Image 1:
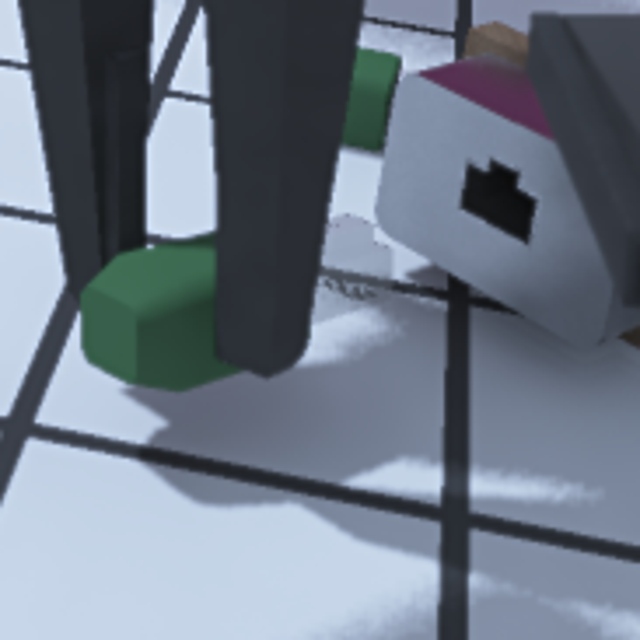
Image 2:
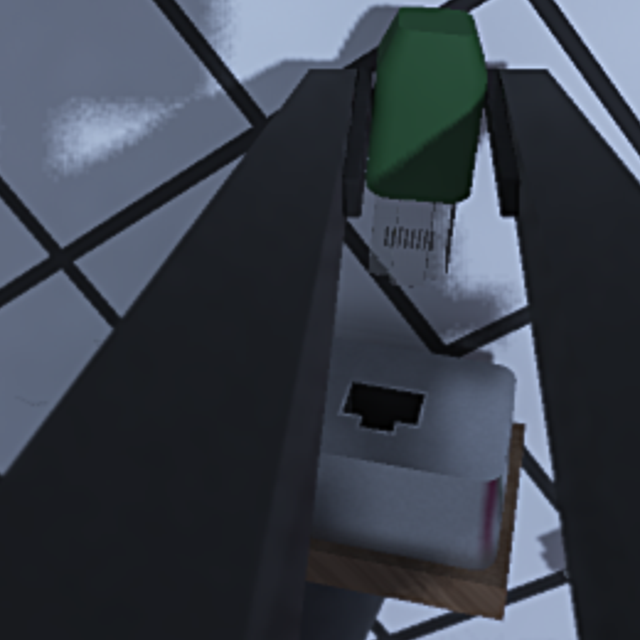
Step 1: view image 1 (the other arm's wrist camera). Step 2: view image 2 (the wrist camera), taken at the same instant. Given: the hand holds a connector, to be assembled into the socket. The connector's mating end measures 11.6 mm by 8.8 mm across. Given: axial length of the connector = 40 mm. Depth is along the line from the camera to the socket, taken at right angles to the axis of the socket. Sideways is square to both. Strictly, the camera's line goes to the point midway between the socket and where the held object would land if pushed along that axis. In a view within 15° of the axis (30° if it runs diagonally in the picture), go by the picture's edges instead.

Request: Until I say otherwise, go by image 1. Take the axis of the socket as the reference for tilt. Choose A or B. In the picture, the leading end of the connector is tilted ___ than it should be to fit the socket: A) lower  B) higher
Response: A

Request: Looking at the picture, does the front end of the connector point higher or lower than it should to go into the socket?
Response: lower

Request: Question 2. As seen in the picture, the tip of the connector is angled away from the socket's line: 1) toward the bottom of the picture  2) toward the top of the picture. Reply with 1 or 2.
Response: 1

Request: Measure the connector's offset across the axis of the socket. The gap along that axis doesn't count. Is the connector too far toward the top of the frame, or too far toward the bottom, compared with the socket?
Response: Too far toward the bottom

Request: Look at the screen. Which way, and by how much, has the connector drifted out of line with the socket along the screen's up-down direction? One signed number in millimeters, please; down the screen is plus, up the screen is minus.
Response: +1 mm

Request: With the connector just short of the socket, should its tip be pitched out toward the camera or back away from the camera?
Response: Back away from the camera

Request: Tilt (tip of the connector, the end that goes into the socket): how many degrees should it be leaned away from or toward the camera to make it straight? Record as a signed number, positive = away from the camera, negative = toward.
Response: 3°

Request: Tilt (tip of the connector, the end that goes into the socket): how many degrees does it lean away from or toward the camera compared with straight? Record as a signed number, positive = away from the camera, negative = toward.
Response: -3°

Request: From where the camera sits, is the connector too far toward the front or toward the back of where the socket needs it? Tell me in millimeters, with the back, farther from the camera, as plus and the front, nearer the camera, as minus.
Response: +4 mm

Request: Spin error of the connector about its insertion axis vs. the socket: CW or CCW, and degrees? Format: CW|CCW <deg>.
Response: CCW 11
